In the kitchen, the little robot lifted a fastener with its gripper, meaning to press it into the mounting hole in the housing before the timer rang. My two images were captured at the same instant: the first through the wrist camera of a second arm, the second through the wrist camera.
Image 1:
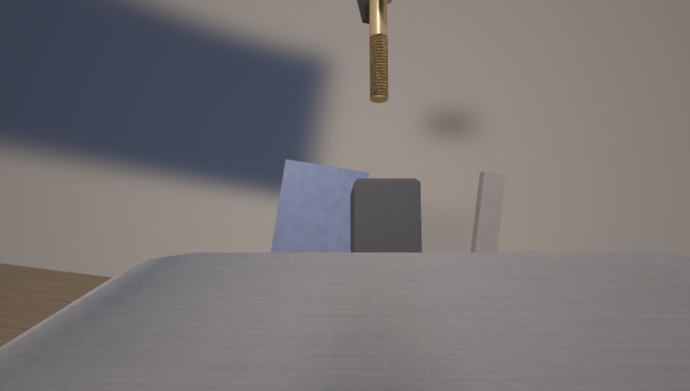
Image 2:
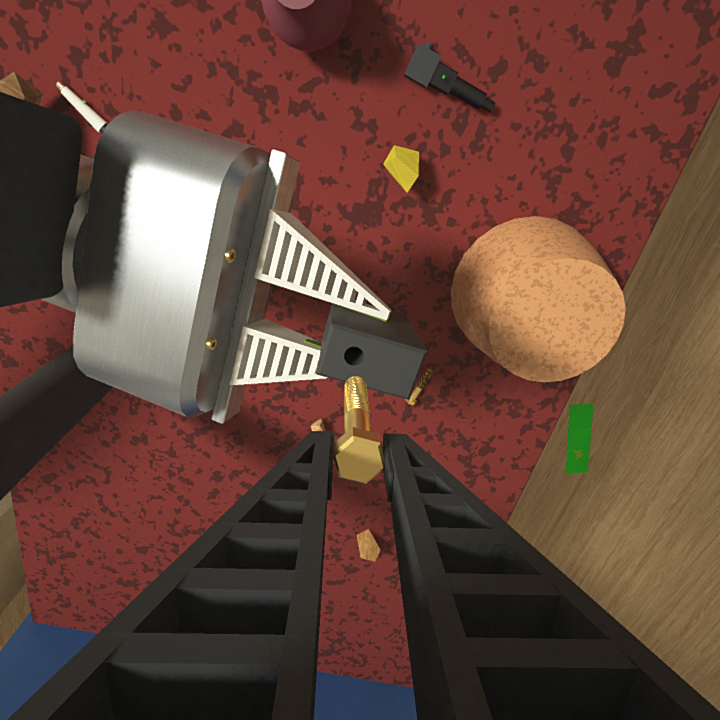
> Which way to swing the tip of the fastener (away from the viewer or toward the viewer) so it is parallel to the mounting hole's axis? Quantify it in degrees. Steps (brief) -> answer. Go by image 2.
Tip at (355, 386)
30 mm back along its center line: (358, 439)
If it were straight, that would be at (358, 439)
The difference has a component of 0.0 px toward the viewer
At about 4.29 px/mm, that's 0.0 / 4.29 = 0.0 mm
Its back end leans asin(0.0 / 30) = 0° that way
Answer: 0°
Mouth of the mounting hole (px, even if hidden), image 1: (379, 182)
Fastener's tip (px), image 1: (379, 99)
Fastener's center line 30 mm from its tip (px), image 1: (378, 10)
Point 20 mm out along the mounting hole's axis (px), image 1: (379, 119)
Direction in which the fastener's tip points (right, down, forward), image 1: [0.00, 0.99, -0.10]
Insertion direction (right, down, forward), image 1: [0.00, 0.99, -0.10]
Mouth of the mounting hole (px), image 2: (353, 356)
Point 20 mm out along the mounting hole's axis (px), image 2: (355, 377)
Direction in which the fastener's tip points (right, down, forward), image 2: [-0.03, -0.32, 0.95]
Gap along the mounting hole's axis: 26.4 mm
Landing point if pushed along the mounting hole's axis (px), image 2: (353, 356)
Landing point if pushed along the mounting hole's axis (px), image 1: (379, 182)
